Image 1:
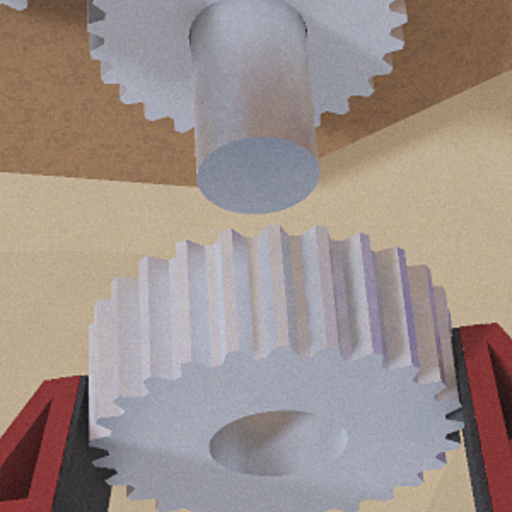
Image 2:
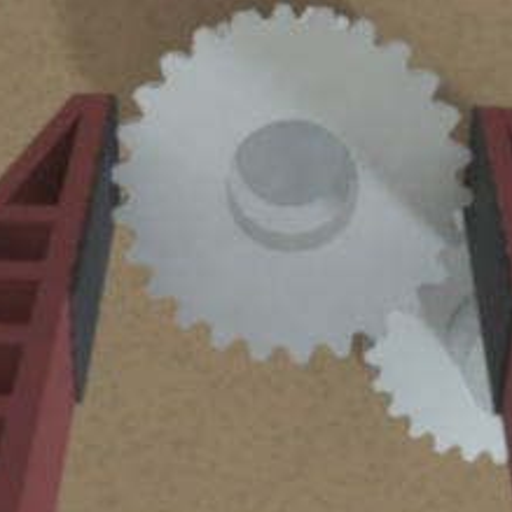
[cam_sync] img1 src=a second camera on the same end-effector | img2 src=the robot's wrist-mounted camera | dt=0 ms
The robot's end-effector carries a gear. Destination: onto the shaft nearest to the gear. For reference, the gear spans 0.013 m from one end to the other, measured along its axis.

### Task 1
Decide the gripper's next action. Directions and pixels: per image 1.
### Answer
It's lined up and straight, so push it straight on.
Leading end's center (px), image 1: [269, 331]
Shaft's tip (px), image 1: [258, 176]
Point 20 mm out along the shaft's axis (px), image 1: [269, 327]
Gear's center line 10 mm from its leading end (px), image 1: [276, 414]
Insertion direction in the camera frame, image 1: [-0.07, -0.86, 0.50]
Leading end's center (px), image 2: [290, 172]
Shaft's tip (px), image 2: [289, 154]
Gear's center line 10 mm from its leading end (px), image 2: [291, 182]
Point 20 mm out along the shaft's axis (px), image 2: [290, 172]
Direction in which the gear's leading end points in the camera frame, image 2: [-0.02, -0.09, 1.00]
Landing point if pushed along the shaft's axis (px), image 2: [289, 154]
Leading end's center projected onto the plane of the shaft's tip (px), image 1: [258, 176]
